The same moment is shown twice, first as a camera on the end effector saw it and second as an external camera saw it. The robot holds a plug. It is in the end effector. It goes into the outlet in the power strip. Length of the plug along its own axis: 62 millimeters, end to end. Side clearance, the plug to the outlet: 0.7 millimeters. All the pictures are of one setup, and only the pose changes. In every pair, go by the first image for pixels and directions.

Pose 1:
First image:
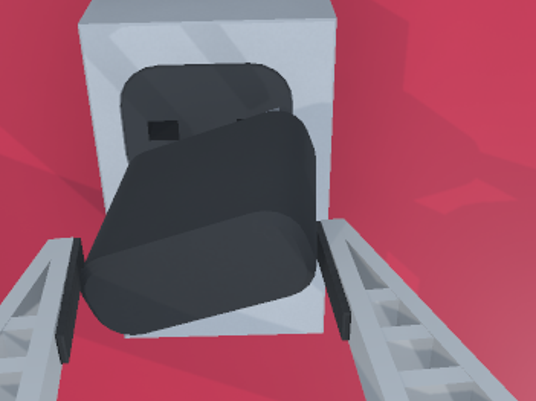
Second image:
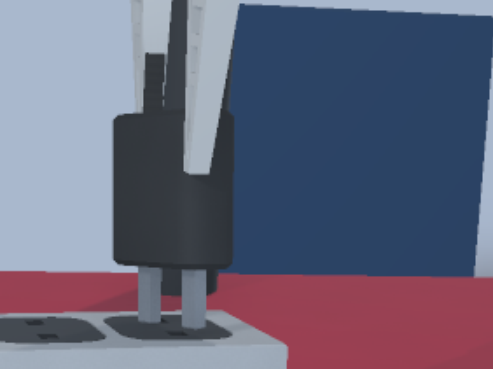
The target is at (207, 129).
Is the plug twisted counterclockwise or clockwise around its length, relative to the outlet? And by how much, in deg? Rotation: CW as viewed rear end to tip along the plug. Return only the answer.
counterclockwise, 20 deg
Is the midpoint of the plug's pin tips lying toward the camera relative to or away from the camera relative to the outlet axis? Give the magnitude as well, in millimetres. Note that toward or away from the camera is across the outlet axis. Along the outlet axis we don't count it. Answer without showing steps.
toward, 0.4 mm
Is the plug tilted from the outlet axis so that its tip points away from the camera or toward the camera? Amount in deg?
toward, 1 deg
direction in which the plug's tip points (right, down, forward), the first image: [0.07, -0.54, 0.84]

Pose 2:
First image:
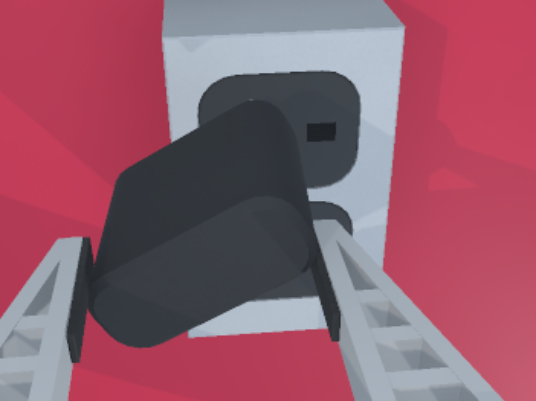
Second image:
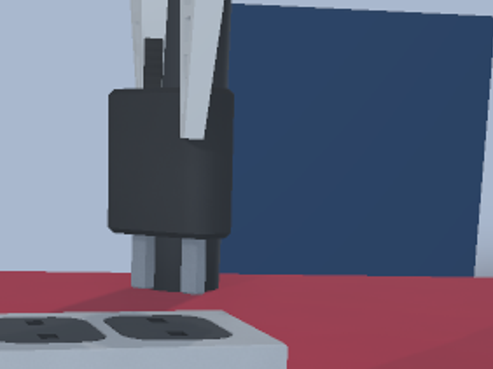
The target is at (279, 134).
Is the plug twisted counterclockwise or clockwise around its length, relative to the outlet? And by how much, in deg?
counterclockwise, 30 deg
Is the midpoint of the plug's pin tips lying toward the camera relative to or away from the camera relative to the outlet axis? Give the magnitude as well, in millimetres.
toward, 7.6 mm
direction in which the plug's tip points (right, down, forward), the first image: [-0.03, -0.54, 0.84]

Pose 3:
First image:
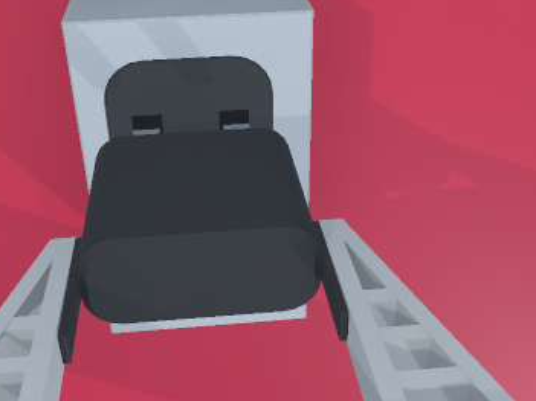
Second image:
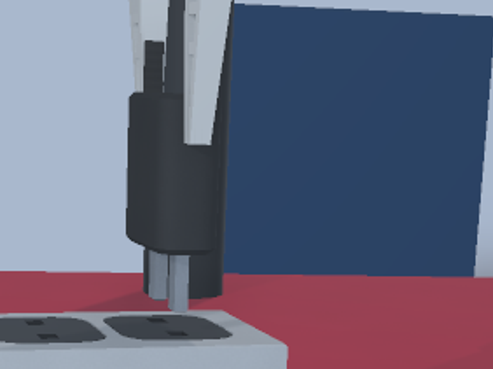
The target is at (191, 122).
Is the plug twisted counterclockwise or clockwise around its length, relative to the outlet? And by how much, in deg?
0 deg
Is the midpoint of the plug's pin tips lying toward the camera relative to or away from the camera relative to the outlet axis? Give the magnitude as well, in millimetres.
0.0 mm
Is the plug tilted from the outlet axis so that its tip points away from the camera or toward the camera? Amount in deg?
0 deg
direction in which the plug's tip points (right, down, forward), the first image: [-0.10, -0.53, 0.84]

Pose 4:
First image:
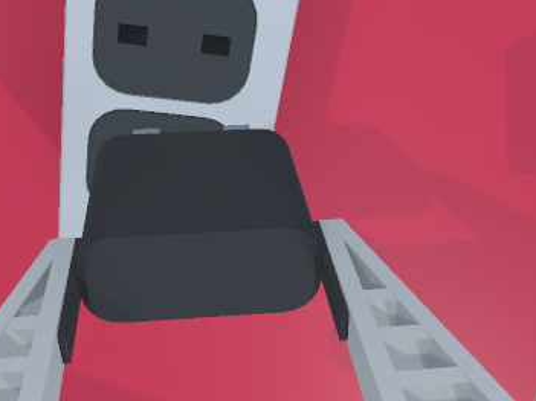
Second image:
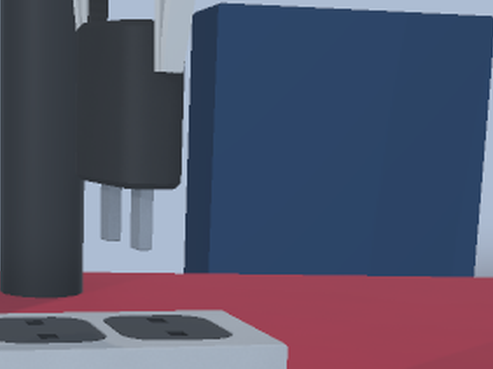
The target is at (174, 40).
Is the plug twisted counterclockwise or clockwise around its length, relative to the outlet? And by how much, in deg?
counterclockwise, 10 deg
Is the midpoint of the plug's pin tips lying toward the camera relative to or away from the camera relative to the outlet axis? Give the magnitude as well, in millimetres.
away, 15.4 mm
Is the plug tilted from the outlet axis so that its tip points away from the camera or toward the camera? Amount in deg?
0 deg
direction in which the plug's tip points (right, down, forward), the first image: [-0.10, -0.53, 0.84]

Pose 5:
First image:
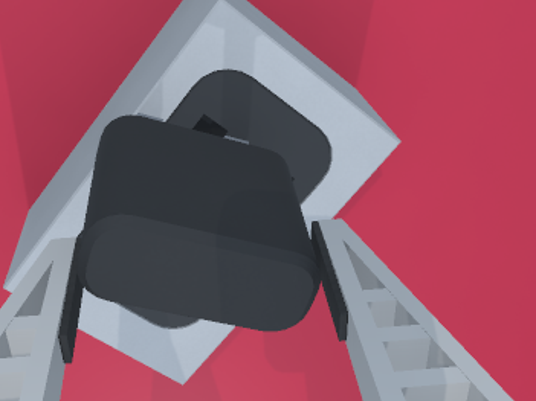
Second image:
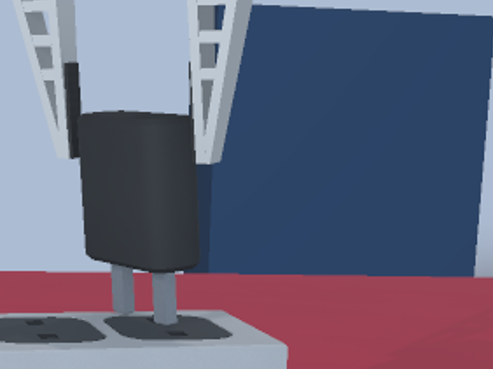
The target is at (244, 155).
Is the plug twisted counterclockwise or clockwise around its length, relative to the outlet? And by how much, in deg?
counterclockwise, 21 deg
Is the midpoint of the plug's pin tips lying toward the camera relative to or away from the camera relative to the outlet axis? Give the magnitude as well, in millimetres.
toward, 8.9 mm
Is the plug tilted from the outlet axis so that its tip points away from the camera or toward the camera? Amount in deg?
toward, 5 deg
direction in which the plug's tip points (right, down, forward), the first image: [-0.10, -0.53, 0.84]

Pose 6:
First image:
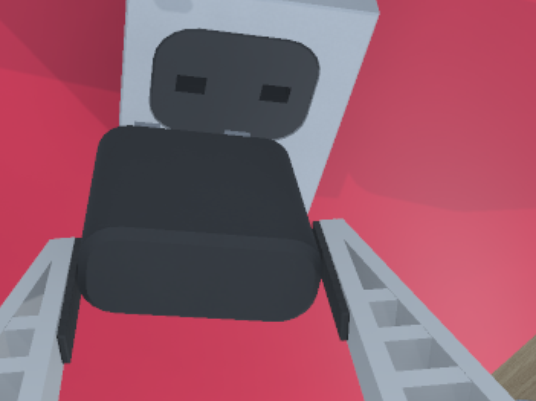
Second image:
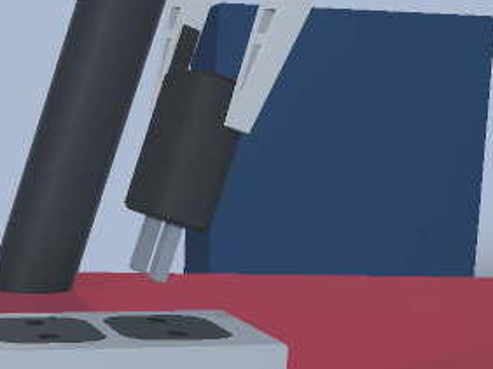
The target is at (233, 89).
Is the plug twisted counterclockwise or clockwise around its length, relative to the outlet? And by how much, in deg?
0 deg
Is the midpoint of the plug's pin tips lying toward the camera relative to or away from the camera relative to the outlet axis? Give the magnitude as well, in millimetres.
away, 2.3 mm
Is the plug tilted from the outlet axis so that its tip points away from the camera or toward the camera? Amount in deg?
away, 17 deg
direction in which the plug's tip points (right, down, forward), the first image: [-0.10, -0.53, 0.84]
